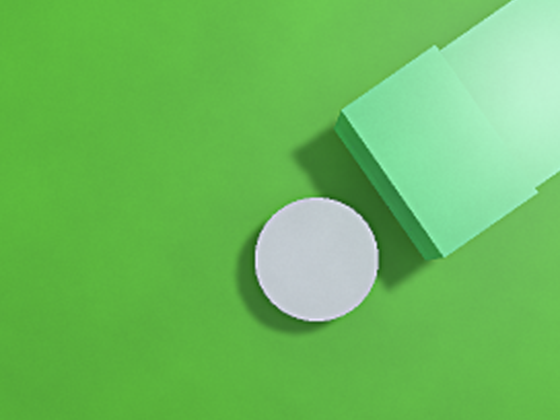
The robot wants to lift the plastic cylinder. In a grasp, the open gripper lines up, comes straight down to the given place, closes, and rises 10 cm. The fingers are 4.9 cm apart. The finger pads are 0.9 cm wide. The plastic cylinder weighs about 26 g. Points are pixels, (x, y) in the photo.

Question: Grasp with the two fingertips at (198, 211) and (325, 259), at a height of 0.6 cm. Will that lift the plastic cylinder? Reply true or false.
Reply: false
